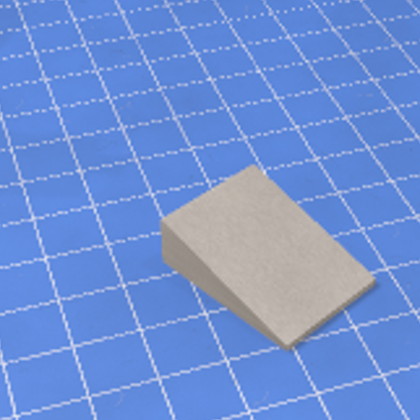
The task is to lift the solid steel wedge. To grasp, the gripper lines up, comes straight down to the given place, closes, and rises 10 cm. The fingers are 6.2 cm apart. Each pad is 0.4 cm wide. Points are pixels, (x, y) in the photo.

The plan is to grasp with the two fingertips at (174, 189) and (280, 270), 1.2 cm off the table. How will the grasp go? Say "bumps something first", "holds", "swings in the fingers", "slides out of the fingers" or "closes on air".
slides out of the fingers
